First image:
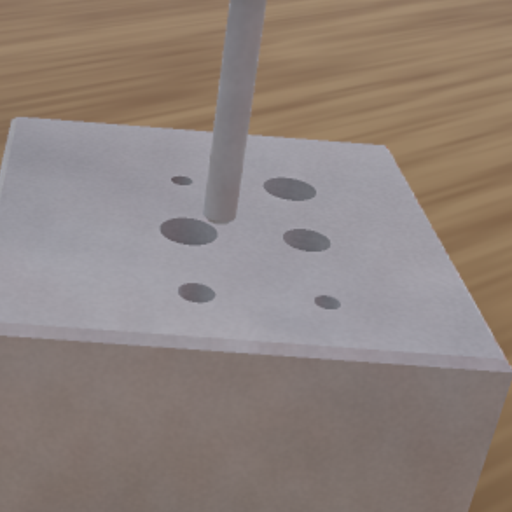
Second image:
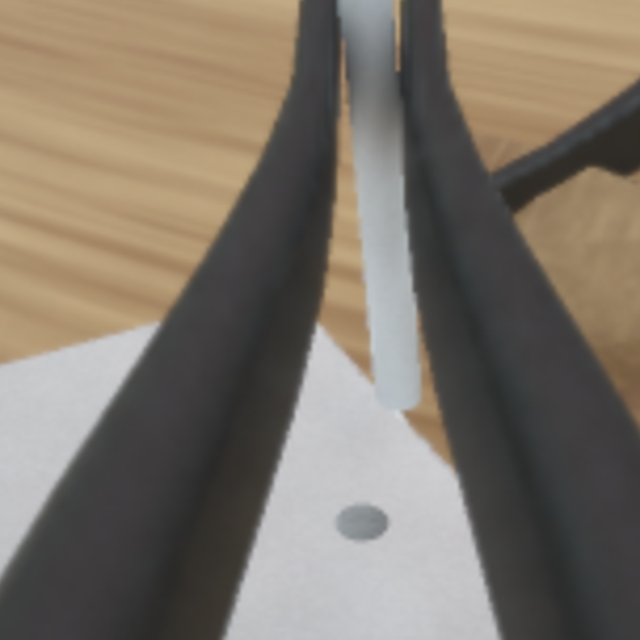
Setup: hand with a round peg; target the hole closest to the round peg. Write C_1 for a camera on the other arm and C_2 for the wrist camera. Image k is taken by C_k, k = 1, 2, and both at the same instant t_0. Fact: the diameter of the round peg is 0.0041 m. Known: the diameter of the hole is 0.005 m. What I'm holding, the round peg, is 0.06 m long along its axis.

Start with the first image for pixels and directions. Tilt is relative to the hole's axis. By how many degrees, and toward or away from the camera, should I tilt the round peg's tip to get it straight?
5 degrees, away from the camera.

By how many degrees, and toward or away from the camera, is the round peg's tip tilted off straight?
5 degrees, toward the camera.

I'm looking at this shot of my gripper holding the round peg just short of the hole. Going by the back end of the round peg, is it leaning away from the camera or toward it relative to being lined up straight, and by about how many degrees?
Away from the camera, 5°

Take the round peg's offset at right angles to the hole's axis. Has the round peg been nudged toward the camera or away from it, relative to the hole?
Toward it

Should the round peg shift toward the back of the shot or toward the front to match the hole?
Toward the back

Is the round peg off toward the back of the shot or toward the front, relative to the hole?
Toward the front

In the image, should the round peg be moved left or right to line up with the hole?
Left
